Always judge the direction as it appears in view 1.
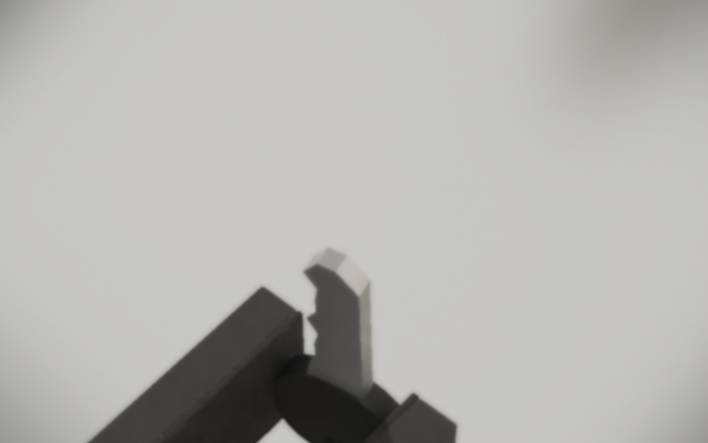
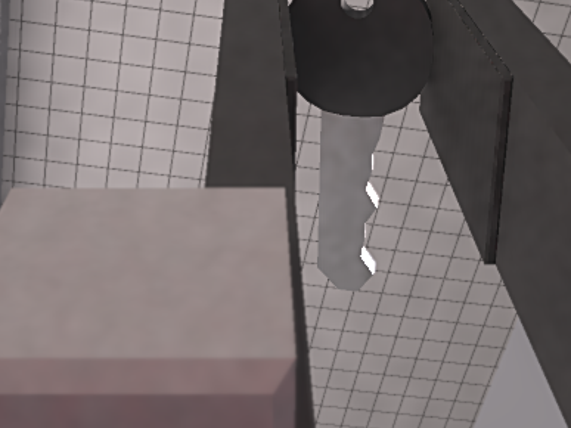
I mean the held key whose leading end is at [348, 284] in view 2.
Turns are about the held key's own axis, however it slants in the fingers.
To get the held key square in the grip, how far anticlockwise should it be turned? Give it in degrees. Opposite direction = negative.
-12
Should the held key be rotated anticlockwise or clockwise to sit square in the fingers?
clockwise
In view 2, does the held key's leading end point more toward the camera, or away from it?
away
